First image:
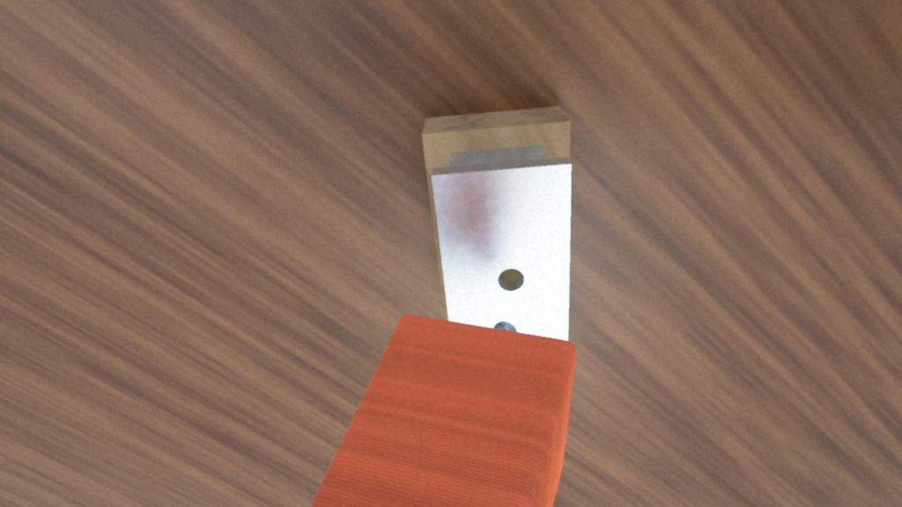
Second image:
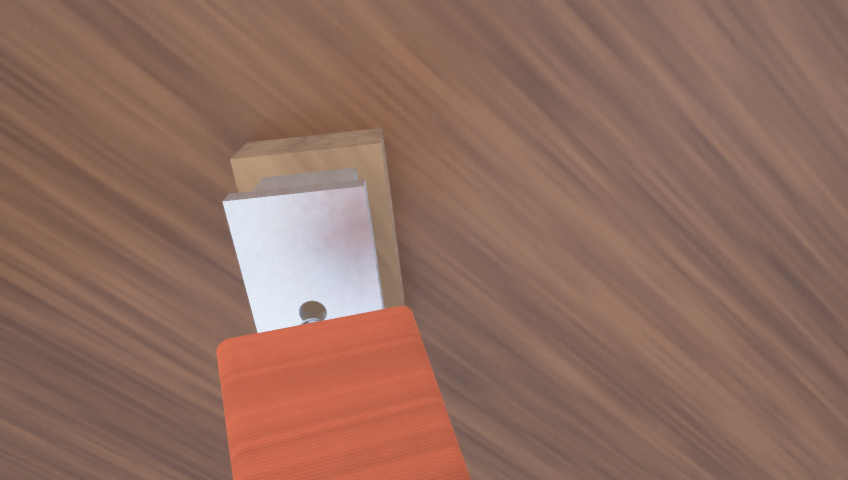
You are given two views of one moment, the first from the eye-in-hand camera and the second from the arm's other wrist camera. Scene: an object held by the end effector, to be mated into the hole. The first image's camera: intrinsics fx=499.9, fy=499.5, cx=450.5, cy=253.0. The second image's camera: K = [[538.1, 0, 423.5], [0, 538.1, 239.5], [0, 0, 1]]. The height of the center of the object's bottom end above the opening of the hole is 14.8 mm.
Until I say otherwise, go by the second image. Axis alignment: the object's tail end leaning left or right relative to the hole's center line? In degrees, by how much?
right, 15°
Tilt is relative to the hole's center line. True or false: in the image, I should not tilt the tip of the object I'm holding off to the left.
True
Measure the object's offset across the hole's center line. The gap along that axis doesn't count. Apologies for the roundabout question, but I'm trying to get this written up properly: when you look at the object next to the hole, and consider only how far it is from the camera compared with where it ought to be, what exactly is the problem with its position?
It's too close to the camera
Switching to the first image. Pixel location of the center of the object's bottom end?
(505, 330)
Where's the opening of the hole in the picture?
(511, 280)
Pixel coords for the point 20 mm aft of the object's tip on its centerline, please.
(485, 387)
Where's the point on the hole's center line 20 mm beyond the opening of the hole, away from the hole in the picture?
(517, 327)
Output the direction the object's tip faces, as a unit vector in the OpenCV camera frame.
[0.29, -0.44, 0.85]
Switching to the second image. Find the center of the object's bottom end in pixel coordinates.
(311, 329)
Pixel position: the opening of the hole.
(312, 312)
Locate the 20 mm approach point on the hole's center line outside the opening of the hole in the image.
(300, 362)
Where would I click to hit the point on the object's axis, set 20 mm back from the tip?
(325, 388)
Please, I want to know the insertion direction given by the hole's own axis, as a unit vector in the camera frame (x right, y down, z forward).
[-0.05, -0.41, 0.91]
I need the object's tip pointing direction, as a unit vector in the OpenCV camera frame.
[-0.31, -0.41, 0.86]
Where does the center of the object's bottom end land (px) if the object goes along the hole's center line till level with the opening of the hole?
(319, 295)
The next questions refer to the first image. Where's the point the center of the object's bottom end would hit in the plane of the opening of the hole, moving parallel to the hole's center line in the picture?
(501, 296)
